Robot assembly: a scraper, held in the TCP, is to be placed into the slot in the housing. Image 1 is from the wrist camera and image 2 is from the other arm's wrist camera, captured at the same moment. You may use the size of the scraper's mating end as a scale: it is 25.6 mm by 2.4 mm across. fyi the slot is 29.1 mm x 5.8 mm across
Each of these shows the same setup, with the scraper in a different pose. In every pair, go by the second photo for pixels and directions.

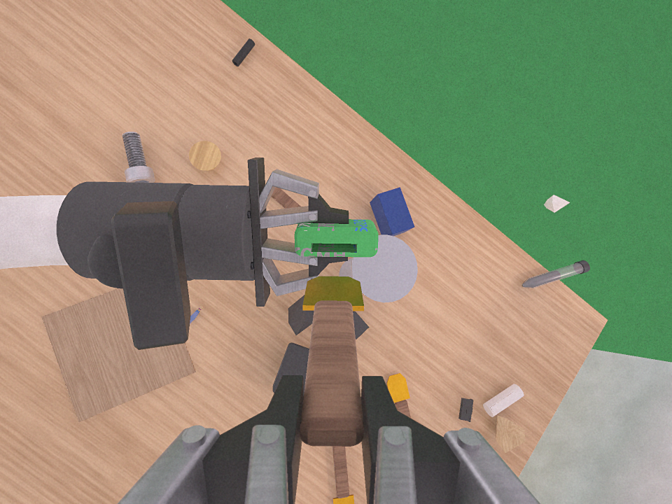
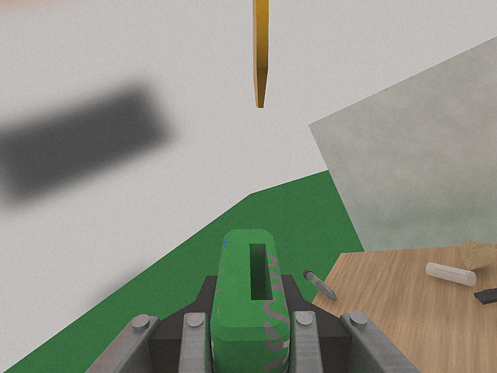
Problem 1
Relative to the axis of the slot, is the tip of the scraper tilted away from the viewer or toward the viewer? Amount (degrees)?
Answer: 0°
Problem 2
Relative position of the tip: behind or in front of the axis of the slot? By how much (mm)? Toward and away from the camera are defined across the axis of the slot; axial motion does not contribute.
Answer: 0.0 mm
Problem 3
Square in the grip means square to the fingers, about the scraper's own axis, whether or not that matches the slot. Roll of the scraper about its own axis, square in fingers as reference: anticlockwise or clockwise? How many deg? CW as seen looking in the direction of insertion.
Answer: 0°
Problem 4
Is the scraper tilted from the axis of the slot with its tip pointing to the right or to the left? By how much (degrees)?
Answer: 0°
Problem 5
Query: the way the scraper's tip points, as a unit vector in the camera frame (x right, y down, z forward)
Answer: [0.01, 0.95, 0.31]

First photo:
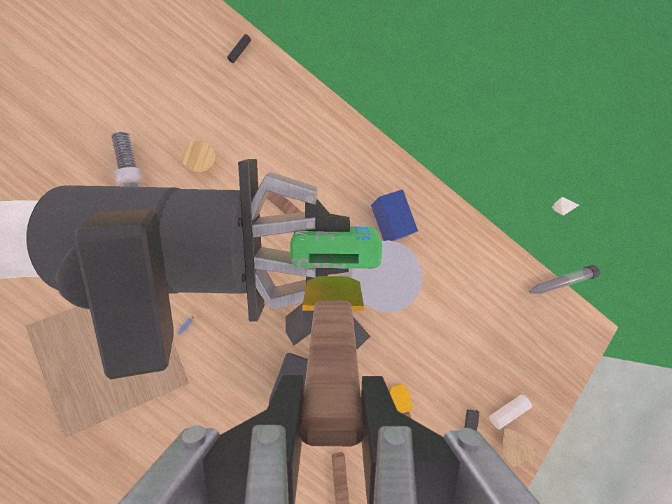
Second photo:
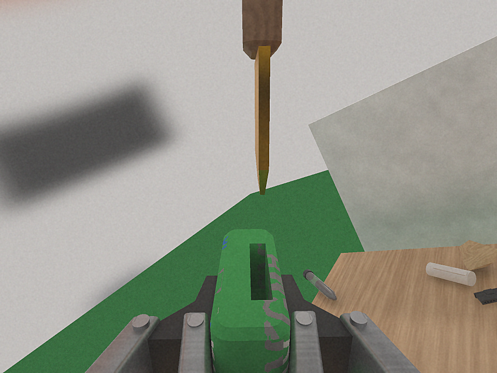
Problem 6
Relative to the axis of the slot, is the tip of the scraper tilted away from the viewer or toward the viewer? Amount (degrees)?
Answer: 0°
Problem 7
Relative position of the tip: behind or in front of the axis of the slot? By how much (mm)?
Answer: 0.0 mm
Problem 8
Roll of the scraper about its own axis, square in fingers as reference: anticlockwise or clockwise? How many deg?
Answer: 0°
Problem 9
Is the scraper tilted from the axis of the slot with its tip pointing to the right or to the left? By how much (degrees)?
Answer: 0°
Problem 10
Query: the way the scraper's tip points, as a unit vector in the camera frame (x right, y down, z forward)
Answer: [0.01, 0.95, 0.31]
